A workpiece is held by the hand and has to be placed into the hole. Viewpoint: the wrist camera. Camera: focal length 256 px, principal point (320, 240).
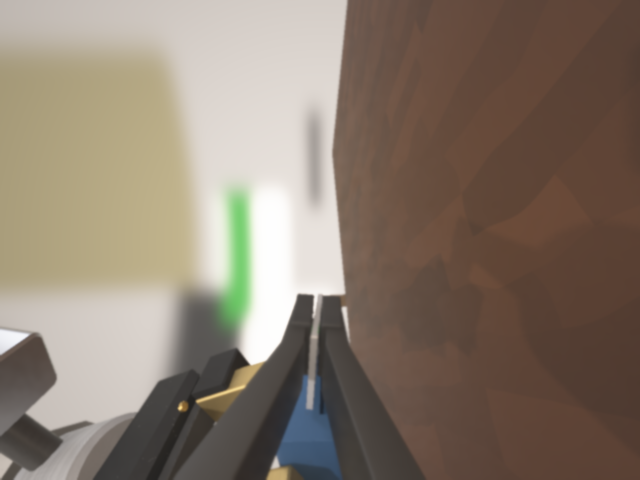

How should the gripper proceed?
Tilt the workpiece's back end 10° to the left, pivoting on its leading end. Roll it 2° anticlockwise, as seen from its back end. Move the workpiece 4 mm to the right and 1 mm nearer to the camera. Then guide it straight in.
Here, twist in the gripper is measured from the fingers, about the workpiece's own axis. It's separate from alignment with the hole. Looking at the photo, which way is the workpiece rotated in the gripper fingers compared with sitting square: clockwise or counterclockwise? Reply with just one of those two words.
clockwise
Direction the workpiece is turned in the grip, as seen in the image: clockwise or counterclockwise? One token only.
clockwise
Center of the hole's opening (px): (323, 382)
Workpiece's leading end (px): (312, 379)
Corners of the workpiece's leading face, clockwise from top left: (313, 355), (318, 356), (312, 409), (306, 409)
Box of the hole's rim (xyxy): [319, 356, 327, 414]
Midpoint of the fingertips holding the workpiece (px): (317, 318)
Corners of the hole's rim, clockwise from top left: (321, 356), (327, 356), (326, 414), (319, 414)
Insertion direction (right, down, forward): [0.11, 0.91, 0.40]
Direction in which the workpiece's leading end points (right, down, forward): [-0.06, 0.93, 0.37]
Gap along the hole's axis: 1 mm
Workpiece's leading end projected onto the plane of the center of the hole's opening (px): (313, 382)
